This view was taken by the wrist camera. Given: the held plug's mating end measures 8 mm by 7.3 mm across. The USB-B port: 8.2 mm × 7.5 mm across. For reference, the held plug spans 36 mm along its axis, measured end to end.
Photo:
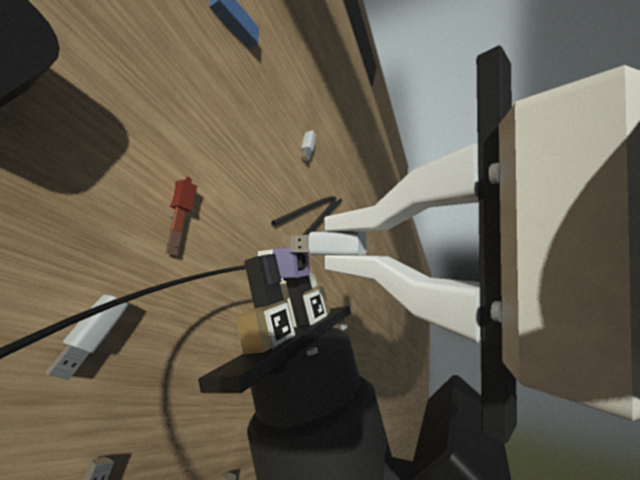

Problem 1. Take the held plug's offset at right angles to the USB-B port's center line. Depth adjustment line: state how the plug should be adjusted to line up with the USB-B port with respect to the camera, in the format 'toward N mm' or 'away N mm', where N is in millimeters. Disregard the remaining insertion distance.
away 6.3 mm
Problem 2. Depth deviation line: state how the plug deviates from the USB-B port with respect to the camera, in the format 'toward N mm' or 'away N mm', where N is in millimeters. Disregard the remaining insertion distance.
toward 6.3 mm
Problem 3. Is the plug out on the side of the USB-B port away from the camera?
No
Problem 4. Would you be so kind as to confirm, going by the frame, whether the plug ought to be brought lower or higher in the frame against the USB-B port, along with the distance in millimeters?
Lower, 9.6 mm
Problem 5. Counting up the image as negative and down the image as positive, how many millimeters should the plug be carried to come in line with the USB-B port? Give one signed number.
+9.6 mm
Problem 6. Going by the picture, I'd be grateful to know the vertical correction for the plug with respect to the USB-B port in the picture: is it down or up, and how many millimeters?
Down, 9.6 mm
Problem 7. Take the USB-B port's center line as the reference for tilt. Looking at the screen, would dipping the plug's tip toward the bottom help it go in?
Yes
